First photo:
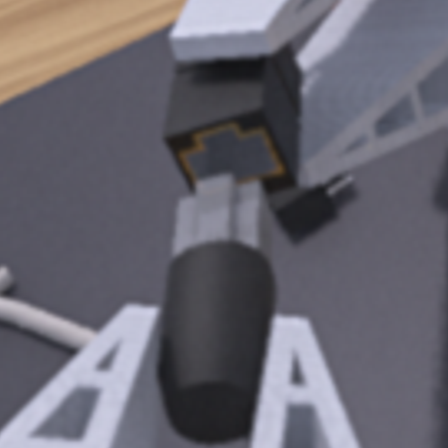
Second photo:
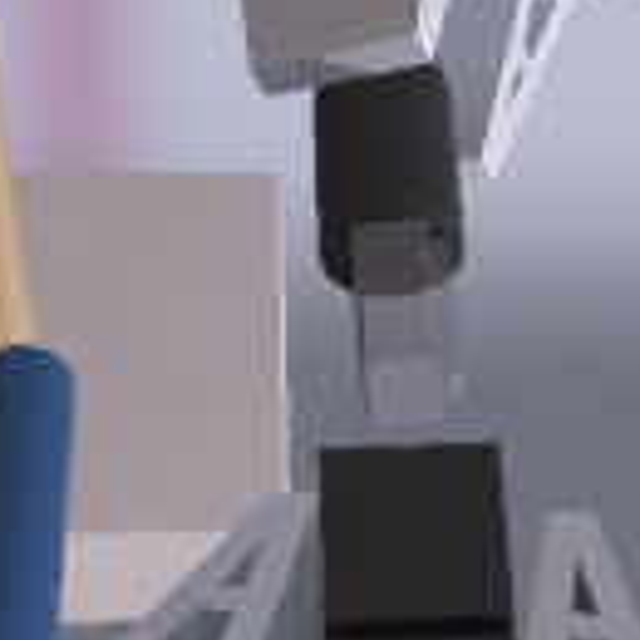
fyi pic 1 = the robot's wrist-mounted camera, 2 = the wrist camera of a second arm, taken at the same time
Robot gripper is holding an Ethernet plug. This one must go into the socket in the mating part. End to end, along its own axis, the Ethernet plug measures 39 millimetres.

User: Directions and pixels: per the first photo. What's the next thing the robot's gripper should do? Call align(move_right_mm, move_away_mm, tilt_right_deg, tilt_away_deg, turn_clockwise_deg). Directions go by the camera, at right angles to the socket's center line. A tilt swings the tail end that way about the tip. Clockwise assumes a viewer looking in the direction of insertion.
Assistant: align(0.0, 0.0, -1, 1, -5)
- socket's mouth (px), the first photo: x=231, y=162
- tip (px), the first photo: x=226, y=207
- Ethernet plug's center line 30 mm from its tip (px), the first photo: x=216, y=359
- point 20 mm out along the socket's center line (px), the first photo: x=221, y=251
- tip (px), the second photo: x=400, y=392
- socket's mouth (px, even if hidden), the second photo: x=407, y=493
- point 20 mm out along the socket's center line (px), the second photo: x=395, y=305
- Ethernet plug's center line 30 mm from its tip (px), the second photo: x=384, y=132
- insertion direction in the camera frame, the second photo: [0.06, 0.83, -0.55]
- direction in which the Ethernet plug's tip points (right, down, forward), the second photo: [0.06, 0.85, -0.53]
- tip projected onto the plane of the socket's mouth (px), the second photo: x=407, y=493
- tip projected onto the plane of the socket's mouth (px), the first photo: x=231, y=162
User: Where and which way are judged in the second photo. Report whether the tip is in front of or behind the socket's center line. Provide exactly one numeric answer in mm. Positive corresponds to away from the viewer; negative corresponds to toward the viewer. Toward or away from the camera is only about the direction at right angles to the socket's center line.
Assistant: 0.0
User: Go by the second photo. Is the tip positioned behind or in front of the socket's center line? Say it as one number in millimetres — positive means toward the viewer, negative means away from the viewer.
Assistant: 0.0
